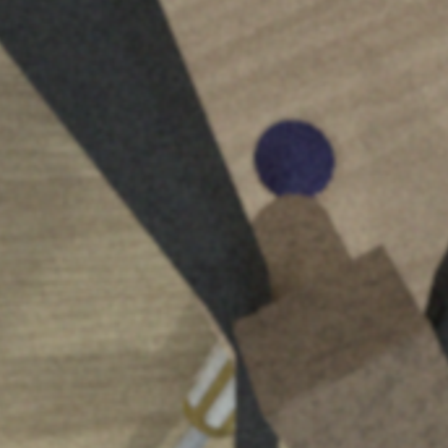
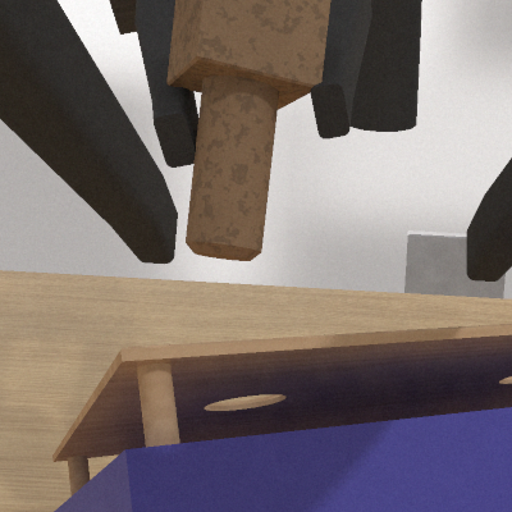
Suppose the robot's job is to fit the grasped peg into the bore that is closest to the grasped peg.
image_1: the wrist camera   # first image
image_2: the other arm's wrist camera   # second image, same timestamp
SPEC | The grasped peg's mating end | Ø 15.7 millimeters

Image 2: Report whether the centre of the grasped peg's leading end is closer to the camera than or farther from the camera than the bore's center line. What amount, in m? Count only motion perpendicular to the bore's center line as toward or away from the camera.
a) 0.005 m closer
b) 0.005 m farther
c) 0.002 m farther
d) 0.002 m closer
a

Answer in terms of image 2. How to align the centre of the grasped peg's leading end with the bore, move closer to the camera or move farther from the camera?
Farther

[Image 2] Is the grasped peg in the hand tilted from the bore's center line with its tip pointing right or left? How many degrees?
14° left

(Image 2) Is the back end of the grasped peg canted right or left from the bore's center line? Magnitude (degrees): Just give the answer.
14° right

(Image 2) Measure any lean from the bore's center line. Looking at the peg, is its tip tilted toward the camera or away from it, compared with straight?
away

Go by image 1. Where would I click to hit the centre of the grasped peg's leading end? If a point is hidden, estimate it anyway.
[288, 229]

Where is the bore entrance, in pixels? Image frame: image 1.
[294, 163]

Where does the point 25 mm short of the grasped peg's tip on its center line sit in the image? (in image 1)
[323, 305]

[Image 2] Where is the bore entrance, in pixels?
[244, 392]

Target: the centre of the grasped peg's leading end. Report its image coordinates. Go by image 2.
[222, 257]

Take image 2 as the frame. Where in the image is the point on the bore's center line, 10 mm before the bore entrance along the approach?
[237, 346]

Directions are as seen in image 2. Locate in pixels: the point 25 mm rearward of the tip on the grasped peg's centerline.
[235, 136]

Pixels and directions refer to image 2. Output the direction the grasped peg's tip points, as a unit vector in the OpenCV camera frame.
[-0.12, 0.99, 0.03]

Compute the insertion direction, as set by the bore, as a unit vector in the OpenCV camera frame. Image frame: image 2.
[0.16, 0.97, -0.16]

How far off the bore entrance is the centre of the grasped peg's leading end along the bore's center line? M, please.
0.028 m

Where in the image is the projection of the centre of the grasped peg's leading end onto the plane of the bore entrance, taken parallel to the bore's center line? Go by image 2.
[240, 389]

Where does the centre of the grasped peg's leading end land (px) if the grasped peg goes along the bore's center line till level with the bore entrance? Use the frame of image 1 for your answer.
[294, 186]

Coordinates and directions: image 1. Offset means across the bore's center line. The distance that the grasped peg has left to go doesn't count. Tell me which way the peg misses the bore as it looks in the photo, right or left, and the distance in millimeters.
Right, 1 millimeter

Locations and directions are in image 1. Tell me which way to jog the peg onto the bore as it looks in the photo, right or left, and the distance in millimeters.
Left, 1 millimeter
